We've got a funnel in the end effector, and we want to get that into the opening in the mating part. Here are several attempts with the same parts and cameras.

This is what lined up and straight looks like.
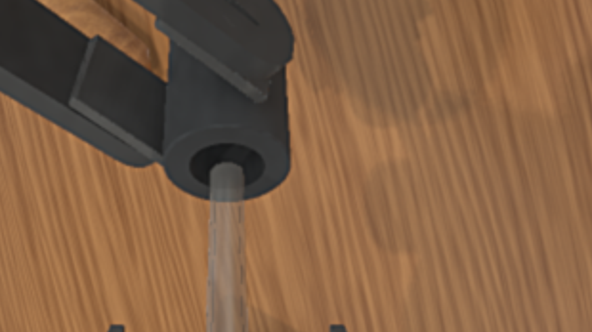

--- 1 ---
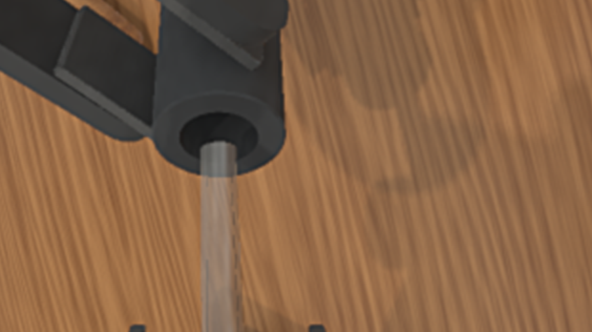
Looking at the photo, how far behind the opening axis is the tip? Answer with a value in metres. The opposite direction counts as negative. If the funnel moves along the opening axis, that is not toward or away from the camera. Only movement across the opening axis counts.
-0.0018
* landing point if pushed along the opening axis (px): x=218, y=130
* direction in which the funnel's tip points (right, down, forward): [-0.02, -0.97, 0.25]

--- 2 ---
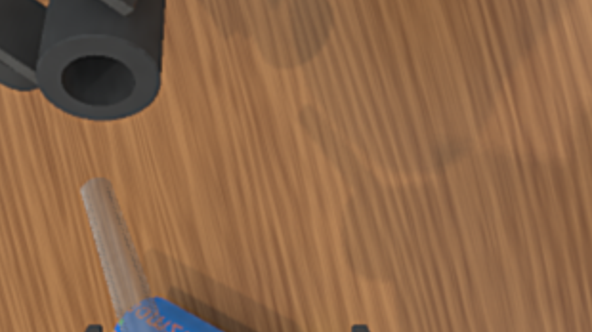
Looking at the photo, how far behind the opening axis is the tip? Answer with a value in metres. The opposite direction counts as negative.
+0.0096
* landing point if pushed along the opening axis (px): x=103, y=118
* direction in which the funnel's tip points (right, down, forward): [-0.32, -0.79, 0.53]

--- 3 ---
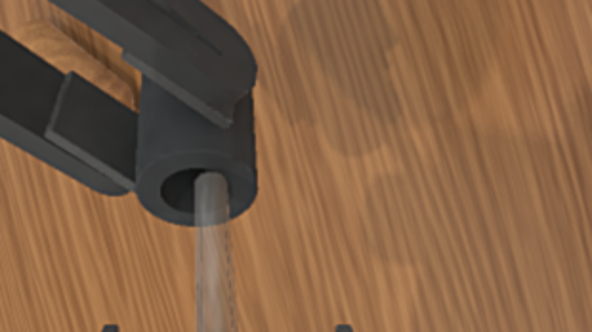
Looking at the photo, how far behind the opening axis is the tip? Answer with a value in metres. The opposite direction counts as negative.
-0.0046
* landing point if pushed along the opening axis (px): x=211, y=174
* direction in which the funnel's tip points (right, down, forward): [-0.04, -0.81, 0.58]

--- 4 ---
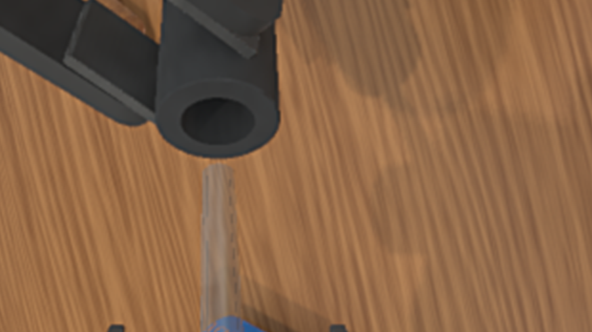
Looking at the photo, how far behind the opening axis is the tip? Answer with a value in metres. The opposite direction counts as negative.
+0.0019
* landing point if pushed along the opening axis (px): x=218, y=129
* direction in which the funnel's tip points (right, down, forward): [-0.02, -0.86, 0.51]

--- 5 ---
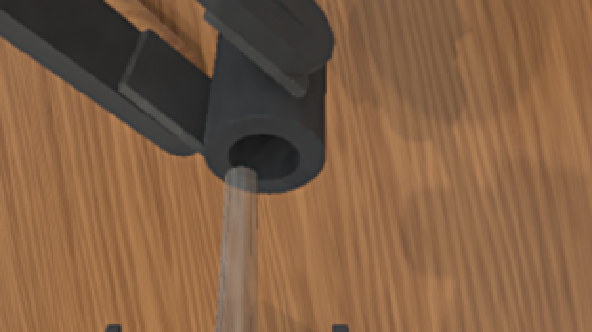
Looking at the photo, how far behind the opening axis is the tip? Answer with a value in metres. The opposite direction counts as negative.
-0.0036
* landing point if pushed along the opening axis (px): x=244, y=143
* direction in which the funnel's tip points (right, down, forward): [0.04, -0.84, 0.54]

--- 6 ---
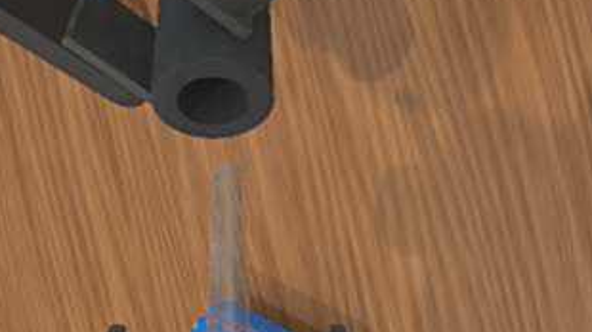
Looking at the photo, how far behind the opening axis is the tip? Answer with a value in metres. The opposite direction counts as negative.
+0.0015
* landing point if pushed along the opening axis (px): x=227, y=107
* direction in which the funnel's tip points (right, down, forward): [0.00, -0.86, 0.51]

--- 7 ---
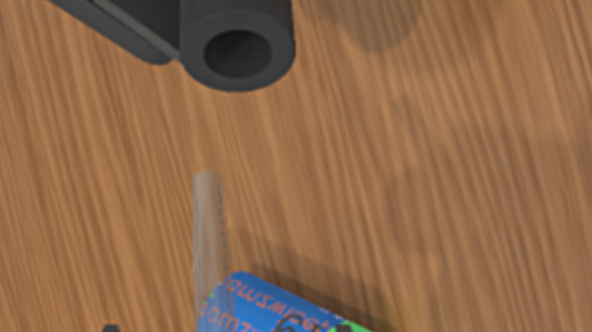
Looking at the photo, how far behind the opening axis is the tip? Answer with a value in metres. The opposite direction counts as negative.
+0.0036
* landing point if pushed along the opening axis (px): x=207, y=68
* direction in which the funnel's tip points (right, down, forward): [-0.05, -0.82, 0.57]
